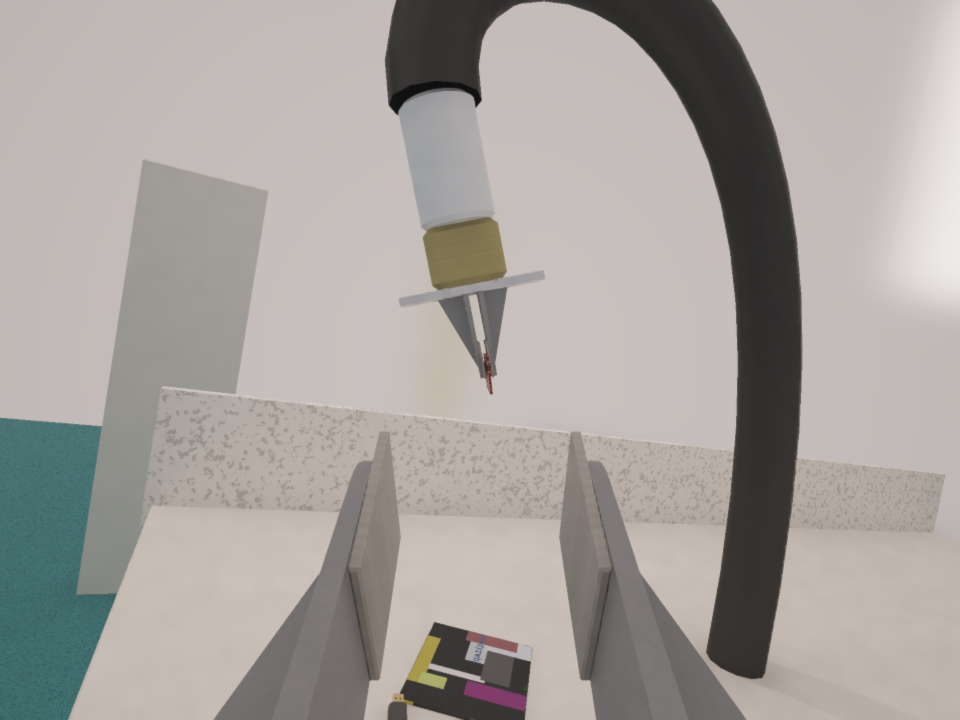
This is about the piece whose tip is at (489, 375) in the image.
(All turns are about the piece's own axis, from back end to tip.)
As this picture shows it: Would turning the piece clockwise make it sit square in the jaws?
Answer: no

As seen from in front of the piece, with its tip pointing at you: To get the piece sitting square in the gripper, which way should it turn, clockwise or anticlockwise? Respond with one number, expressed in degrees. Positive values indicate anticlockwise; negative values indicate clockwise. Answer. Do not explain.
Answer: +5

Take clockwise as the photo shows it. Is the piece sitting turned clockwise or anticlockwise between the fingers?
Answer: clockwise
